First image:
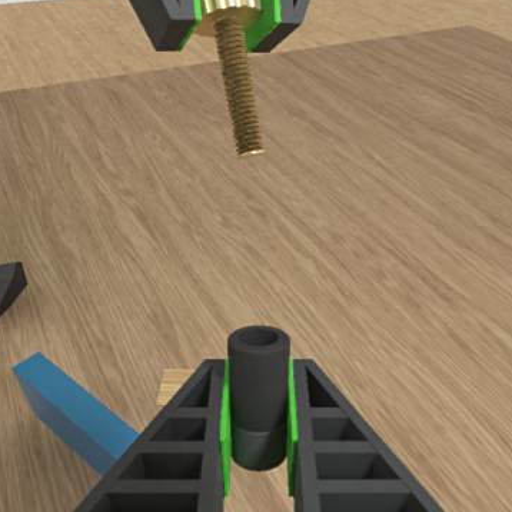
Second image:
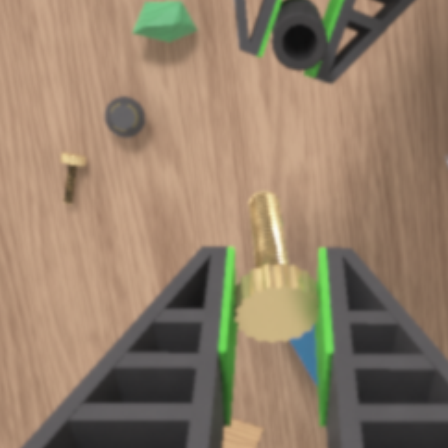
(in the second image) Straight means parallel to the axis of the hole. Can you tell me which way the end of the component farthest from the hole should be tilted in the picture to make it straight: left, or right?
Left
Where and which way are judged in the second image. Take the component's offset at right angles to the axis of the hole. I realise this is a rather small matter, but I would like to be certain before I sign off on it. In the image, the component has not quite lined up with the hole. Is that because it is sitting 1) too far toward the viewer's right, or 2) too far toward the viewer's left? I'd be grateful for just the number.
2
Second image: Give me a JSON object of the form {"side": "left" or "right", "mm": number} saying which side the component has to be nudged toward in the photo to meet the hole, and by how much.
{"side": "right", "mm": 6}
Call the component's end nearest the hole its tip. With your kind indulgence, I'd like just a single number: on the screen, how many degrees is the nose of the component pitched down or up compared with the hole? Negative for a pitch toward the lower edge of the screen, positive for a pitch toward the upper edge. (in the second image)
+16°
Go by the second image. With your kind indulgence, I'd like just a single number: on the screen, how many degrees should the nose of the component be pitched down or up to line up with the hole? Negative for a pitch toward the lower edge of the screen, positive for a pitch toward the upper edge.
-16°
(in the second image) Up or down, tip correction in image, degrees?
Down 16°
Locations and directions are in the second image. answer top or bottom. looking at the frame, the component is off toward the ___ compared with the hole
bottom
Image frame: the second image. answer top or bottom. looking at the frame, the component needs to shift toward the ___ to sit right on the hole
top
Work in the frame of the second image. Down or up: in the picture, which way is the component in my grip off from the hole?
down
